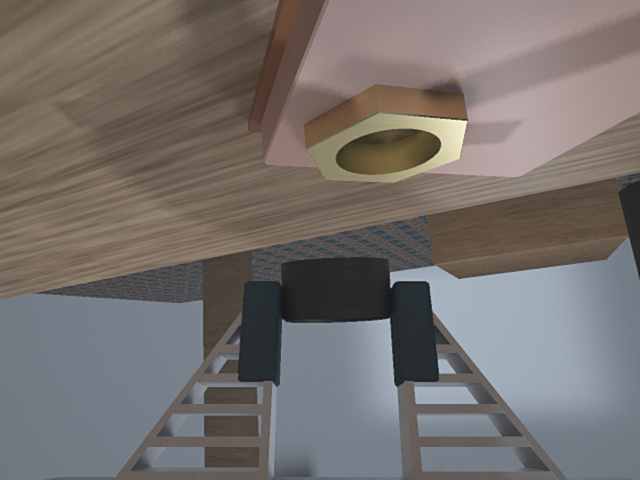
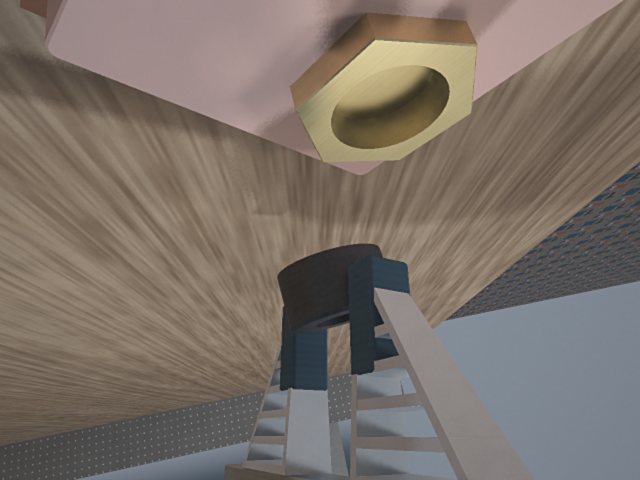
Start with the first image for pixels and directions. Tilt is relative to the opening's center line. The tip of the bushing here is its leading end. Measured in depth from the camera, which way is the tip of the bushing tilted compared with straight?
Toward the camera

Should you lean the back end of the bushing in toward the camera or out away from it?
toward

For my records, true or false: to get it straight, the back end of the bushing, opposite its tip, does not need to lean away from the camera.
True

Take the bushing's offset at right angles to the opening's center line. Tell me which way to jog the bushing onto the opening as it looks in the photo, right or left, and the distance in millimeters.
Right, 18 millimeters

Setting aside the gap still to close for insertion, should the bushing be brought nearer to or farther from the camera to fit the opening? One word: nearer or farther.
farther

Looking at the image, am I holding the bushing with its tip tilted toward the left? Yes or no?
No
